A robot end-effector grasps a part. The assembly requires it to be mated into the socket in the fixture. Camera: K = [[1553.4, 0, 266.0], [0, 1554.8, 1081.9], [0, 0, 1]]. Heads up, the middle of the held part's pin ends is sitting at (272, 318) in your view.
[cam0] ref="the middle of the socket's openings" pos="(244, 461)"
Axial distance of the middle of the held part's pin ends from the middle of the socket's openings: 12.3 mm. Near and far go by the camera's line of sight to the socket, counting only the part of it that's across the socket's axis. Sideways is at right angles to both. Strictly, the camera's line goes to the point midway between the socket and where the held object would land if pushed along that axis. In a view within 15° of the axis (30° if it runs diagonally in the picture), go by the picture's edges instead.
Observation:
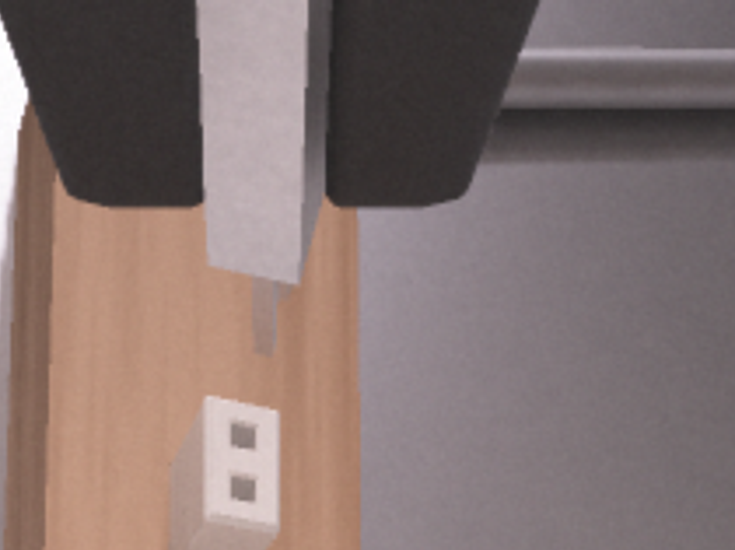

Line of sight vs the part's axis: 36.8°

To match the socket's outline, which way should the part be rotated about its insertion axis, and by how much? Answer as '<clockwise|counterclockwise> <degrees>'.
counterclockwise 13.9

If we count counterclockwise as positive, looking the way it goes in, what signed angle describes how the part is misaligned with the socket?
-13.9°

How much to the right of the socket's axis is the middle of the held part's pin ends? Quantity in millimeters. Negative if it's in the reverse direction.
-2.6

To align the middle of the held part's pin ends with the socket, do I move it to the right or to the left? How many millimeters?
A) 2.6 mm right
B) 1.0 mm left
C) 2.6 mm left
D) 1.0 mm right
A
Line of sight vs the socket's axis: 36.5°
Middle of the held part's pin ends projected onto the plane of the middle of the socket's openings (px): (203, 444)

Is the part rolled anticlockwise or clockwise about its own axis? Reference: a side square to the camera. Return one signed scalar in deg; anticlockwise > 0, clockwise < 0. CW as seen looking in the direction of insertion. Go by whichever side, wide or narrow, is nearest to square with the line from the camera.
-13.5

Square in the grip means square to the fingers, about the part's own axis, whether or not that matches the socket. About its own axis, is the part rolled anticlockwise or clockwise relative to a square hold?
Clockwise
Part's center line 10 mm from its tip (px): (273, 176)
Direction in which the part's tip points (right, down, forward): [0.00, 0.18, 0.98]
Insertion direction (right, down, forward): [-0.34, 0.17, 0.93]
